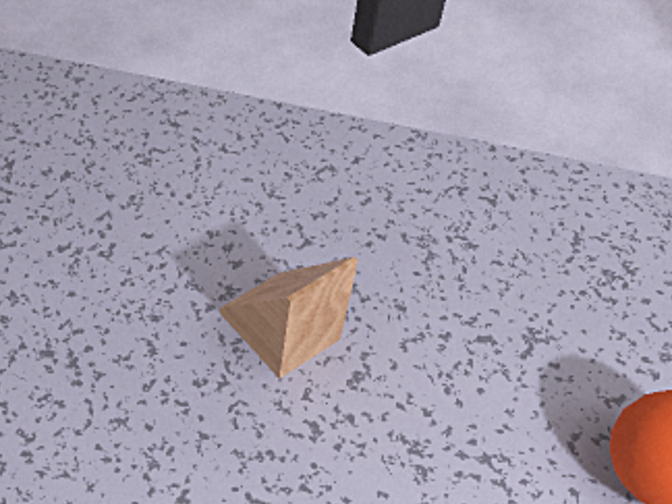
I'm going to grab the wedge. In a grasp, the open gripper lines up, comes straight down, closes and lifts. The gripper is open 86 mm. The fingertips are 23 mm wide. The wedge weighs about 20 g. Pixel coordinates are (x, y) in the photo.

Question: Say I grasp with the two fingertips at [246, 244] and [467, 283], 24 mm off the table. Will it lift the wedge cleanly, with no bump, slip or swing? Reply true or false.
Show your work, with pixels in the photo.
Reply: Way in: clear.
The fingers overlap it by 12 mm from their tips.
They meet a corner or a slope.
That's too steep for friction to hold.
Answer: false
